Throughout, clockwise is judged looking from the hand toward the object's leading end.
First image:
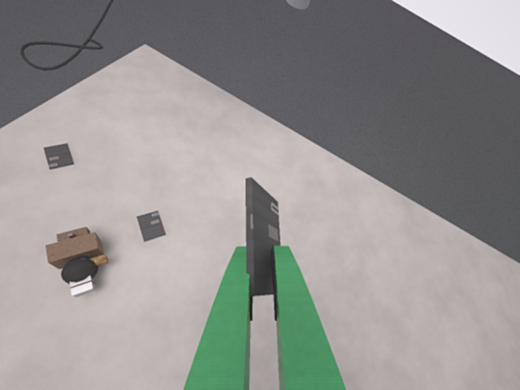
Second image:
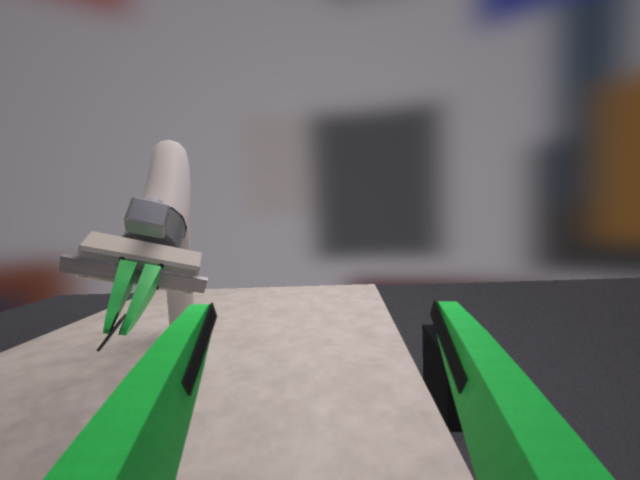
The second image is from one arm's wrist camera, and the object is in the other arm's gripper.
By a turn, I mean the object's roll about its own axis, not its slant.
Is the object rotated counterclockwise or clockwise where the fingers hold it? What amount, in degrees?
21° counterclockwise
